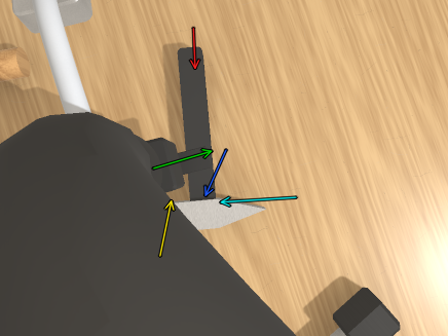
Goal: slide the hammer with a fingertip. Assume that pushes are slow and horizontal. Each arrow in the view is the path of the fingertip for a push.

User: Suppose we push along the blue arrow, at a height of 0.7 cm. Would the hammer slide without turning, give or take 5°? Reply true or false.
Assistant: false
